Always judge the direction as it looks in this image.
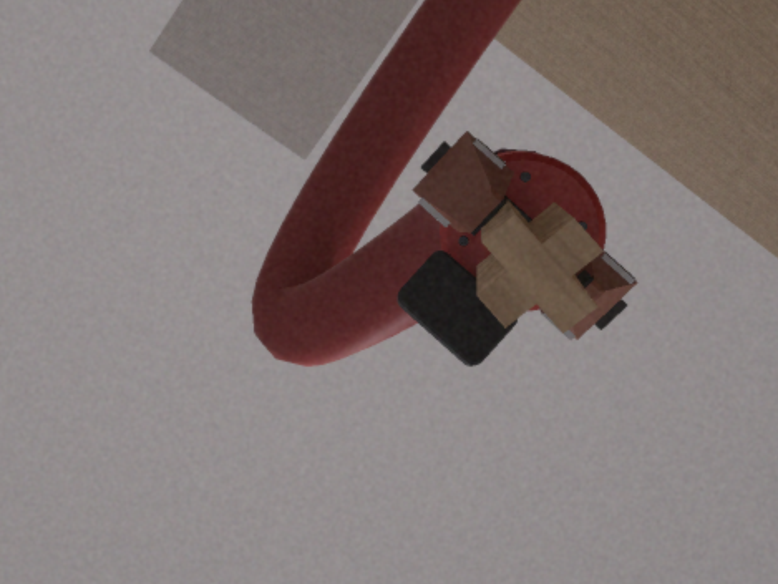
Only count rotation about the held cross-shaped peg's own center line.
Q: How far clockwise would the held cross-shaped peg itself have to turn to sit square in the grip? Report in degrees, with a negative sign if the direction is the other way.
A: -6
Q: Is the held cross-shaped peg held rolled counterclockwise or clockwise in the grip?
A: Clockwise
